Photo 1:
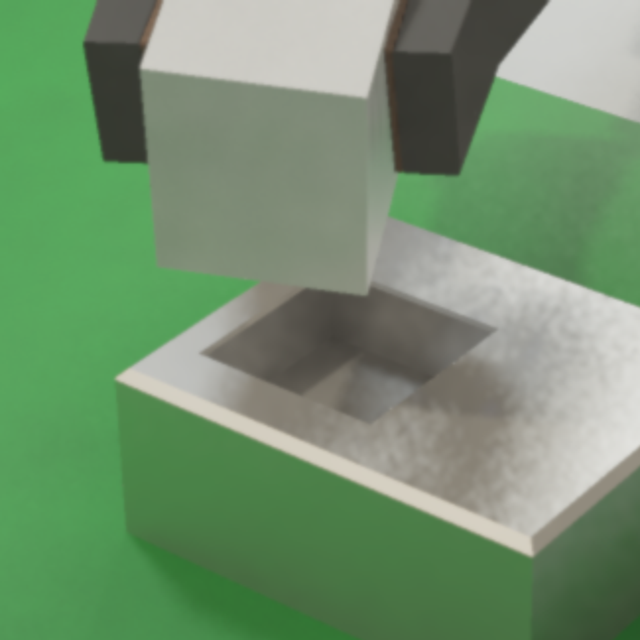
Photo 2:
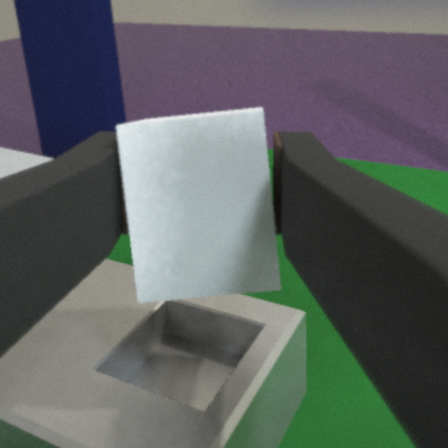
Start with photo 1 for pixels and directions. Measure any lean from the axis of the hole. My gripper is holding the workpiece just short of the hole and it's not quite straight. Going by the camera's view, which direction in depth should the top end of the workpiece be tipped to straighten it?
Away from the camera
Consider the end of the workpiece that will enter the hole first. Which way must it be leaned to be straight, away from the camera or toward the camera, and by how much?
Toward the camera, 16°
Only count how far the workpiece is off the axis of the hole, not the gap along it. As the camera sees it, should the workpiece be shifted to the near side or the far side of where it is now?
the near side
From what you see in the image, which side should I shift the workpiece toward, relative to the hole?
The right
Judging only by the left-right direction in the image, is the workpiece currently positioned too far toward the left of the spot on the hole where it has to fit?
Yes
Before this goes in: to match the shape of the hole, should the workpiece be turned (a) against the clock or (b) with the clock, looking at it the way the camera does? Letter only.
b
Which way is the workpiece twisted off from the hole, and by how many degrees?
Counterclockwise, 26°
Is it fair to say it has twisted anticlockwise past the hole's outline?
Yes
